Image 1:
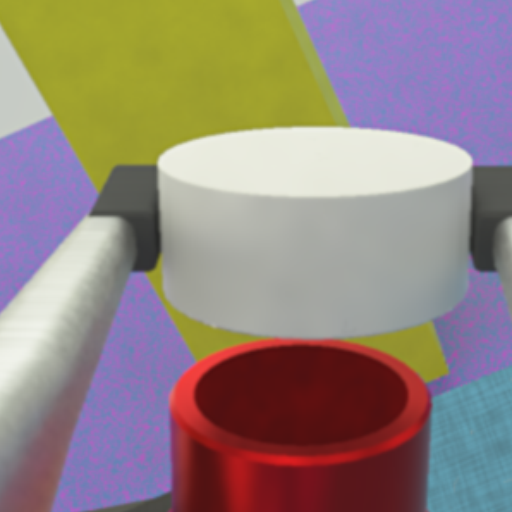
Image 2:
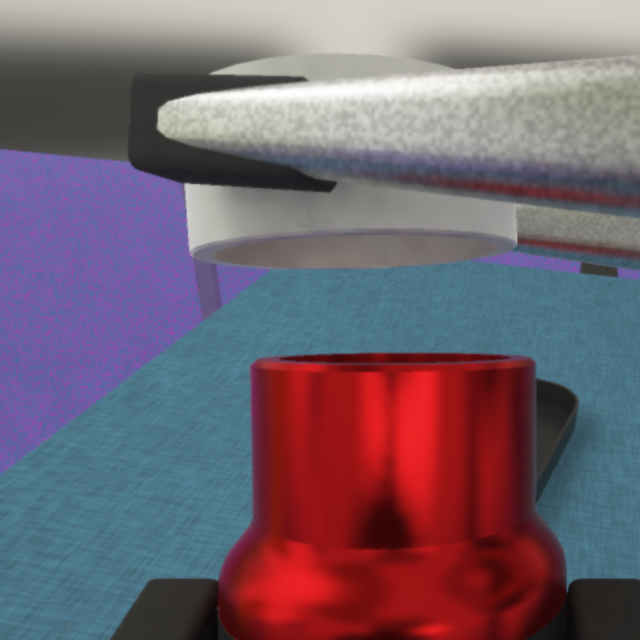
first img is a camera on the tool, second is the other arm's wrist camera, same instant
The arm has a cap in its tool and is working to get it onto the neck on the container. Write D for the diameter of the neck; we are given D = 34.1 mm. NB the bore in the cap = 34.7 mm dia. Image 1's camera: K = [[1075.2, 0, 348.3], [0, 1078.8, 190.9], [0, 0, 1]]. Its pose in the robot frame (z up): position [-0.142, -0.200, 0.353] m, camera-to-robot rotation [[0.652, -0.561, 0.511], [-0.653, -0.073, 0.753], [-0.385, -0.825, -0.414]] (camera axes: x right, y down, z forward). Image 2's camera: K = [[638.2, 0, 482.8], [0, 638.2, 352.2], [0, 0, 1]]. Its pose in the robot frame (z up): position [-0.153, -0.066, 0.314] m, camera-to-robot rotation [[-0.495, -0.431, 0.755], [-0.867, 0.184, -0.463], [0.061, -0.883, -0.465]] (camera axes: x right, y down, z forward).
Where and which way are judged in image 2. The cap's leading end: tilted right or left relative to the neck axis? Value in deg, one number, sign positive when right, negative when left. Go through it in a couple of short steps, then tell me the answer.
Leading end at [361, 255]
10 mm back along its center line: [356, 175]
If it were straight, that would be at [360, 175]
The difference has a component of 4.1 px left
At about 8.11 px/mm, that's 4.1 / 8.11 = 0.5 mm
Its tail end leans asin(0.5 / 10) = 3° that way, so its leading end points right
=> 3

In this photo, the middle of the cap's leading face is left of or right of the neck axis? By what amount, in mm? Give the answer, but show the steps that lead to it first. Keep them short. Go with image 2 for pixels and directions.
Leading end at [361, 255], neck at [397, 357]
Gap along the axis ≈ 12.8 mm
Pushed straight on, it lands at [361, 356]
Its miss has a component of 35.8 px left
Scale that way ≈ 8.11 px/mm
Offset = 35.8 / 8.11 = 4.4 mm
=> Left, 4.4 mm

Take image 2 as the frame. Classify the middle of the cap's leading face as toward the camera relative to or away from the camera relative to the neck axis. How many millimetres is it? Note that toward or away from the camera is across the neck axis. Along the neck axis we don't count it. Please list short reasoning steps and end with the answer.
Image 2: leading end at [361, 255], neck at [397, 357]
Image 1: leading end at [316, 282], neck at [301, 390]
Let g be the gap along the axis, d the offset away from image 2's camera, and s the offset to the right in image 2
s ≈ -4.4 mm
In image 2 it looks 12.9 mm out along the axis: 1.0 g + 0.04 d = 12.9
In image 1 it looks 1.7 mm across the axis (right is positive): 0.94 d + 0.34 s = 1.7
Solving: g = 12.8 mm, d = 3.4 mm
=> Away, 3.4 mm

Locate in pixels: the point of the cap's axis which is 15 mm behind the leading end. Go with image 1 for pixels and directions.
[315, 171]

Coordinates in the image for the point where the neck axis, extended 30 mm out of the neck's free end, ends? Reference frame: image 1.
[304, 166]

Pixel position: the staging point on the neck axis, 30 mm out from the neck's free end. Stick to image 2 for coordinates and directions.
[396, 109]

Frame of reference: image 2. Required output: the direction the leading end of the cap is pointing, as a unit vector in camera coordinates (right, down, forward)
[0.05, 1.00, 0.05]

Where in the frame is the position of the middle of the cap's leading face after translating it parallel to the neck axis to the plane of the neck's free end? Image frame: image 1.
[314, 371]
